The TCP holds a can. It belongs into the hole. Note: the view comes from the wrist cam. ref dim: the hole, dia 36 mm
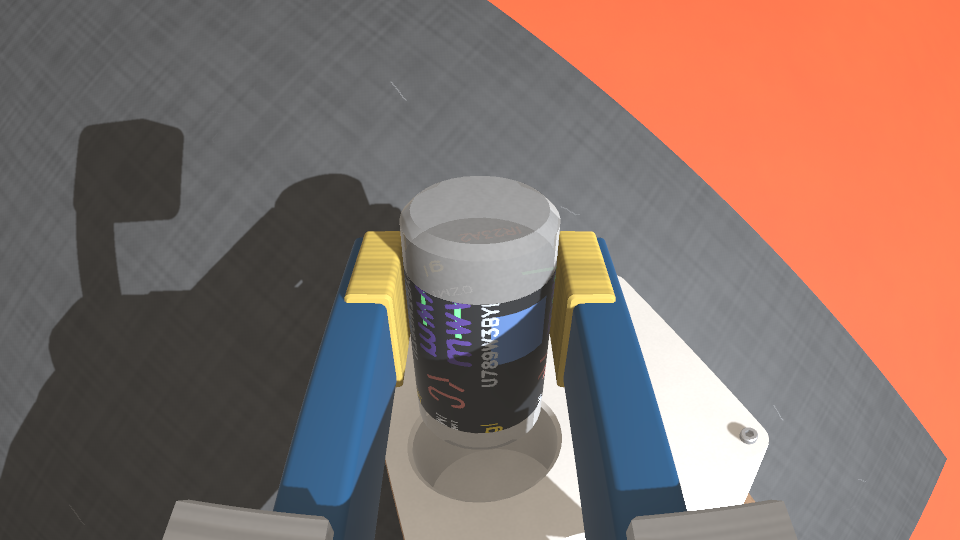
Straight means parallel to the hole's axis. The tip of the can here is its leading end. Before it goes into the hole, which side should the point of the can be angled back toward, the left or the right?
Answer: It should be angled back toward the right.
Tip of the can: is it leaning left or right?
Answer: Left.
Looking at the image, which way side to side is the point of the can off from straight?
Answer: Left
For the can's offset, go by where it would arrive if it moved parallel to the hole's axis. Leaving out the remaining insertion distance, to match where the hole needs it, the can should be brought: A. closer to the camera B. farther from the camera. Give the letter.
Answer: A
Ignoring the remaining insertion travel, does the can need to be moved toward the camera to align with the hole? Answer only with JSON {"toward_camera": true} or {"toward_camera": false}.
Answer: {"toward_camera": true}
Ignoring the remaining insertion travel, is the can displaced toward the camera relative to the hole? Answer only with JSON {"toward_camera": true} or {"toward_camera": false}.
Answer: {"toward_camera": false}
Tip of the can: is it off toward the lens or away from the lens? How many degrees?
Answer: Away from the lens, 4°
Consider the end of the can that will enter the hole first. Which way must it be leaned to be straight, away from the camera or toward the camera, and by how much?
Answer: Toward the camera, 4°
